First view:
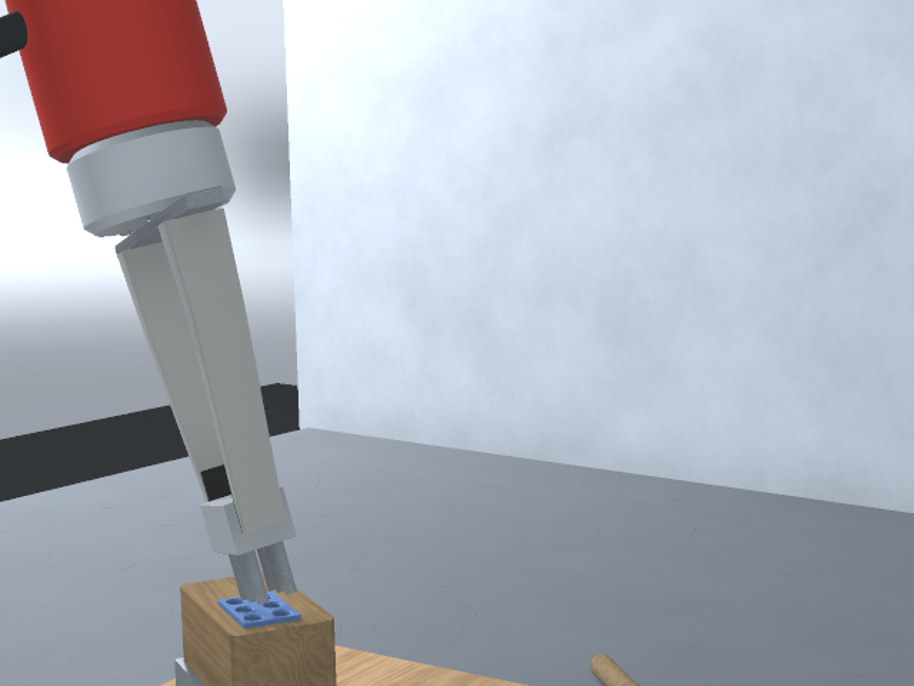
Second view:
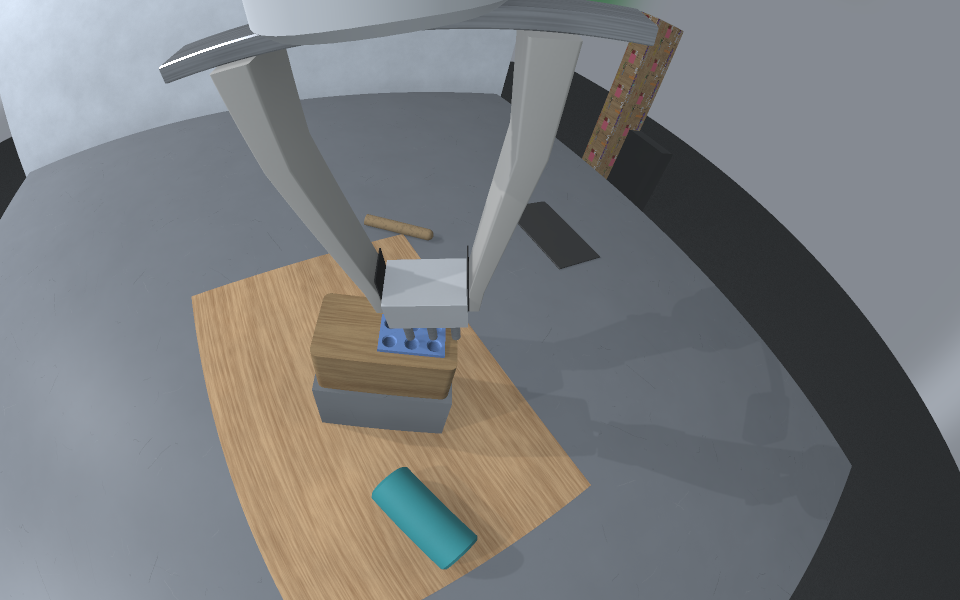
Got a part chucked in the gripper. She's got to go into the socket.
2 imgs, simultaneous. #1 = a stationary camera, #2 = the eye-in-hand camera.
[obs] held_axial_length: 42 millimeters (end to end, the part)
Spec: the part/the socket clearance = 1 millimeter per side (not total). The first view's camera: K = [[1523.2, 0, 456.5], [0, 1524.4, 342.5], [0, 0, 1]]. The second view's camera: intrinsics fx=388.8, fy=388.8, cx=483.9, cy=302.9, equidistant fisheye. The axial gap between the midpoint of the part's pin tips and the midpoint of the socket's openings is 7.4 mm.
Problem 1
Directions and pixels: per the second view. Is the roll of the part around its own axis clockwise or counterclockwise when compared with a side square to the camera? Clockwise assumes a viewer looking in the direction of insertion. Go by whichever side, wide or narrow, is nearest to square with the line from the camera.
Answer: Clockwise

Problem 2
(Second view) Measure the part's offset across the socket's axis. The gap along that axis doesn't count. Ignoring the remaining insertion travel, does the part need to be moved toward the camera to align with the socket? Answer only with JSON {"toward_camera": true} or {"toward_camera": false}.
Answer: {"toward_camera": true}

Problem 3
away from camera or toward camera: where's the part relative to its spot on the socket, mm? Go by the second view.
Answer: away from camera, 2 mm

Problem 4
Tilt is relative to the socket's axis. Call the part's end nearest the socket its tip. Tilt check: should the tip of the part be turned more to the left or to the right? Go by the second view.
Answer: left

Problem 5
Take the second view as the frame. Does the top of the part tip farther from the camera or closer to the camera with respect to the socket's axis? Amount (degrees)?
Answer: 11.3° closer

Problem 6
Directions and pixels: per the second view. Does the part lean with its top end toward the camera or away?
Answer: toward

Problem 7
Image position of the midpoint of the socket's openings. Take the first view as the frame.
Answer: (258, 607)

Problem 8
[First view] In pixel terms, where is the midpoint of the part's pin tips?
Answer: (268, 595)

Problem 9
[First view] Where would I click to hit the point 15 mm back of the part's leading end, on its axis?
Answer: (258, 560)

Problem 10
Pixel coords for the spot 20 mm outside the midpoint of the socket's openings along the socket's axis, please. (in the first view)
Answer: (256, 559)

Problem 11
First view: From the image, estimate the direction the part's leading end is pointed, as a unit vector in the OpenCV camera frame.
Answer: [0.27, 0.96, 0.02]

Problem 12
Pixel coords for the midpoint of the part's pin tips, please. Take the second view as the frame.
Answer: (433, 326)

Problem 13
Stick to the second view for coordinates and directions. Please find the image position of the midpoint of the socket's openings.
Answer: (412, 334)

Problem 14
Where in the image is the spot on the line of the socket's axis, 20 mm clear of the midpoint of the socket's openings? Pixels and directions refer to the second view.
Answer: (415, 310)

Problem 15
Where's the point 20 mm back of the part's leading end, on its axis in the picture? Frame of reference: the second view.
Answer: (429, 307)

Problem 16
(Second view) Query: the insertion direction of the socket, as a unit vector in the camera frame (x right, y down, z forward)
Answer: [-0.22, 0.65, 0.73]

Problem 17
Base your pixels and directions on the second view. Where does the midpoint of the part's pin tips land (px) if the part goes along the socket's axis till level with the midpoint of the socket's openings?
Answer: (431, 334)

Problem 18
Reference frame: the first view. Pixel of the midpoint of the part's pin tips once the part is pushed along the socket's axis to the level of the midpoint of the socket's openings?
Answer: (269, 613)

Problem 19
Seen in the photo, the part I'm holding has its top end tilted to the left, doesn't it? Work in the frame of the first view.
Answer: Yes

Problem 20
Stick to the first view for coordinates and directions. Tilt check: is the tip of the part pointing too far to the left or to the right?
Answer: right
